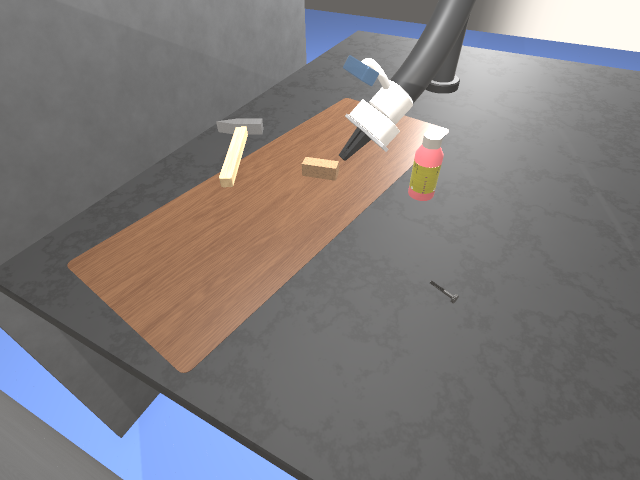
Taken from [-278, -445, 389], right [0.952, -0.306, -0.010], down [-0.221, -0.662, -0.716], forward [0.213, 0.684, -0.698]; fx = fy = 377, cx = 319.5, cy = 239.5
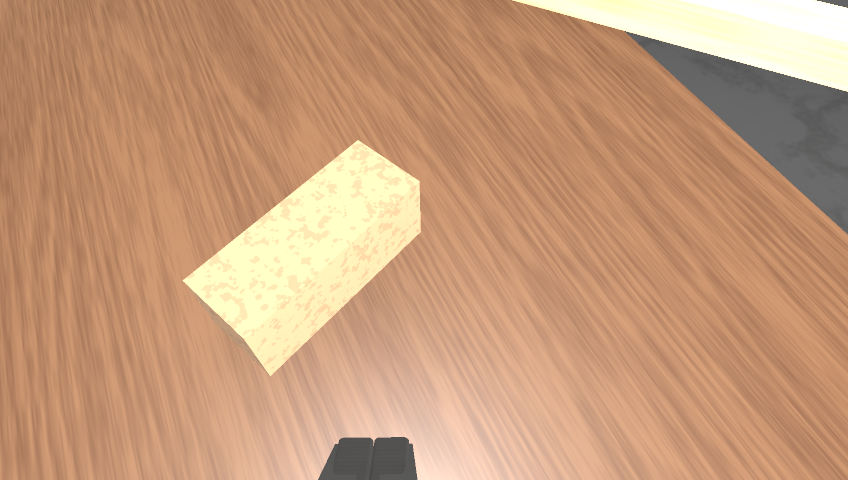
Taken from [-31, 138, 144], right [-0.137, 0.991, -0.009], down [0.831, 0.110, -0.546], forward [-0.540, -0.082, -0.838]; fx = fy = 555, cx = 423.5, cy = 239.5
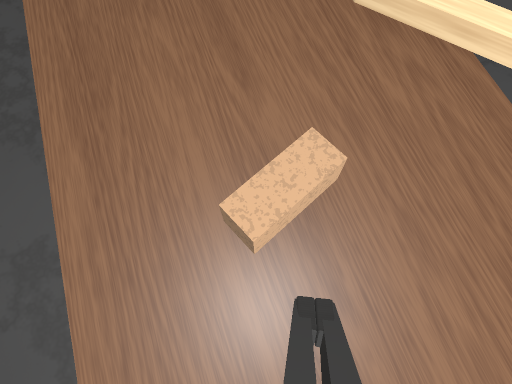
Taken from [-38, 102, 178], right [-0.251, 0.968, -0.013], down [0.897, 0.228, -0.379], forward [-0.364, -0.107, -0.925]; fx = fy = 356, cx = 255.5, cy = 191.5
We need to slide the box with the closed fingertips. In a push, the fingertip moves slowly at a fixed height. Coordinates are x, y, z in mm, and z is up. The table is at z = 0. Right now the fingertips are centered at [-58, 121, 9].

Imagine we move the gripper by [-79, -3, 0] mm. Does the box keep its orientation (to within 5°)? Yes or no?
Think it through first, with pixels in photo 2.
The push goes from [374, 453] to [411, 188].
In photo 2, it goes mostly up.
The center of mass is at [316, 253]. Projected to the push's height, it's at [318, 260].
The push's line passes right of the center of mass.
Pushing up, right of the center of mass, turns it counterclockwise.
Answer: No
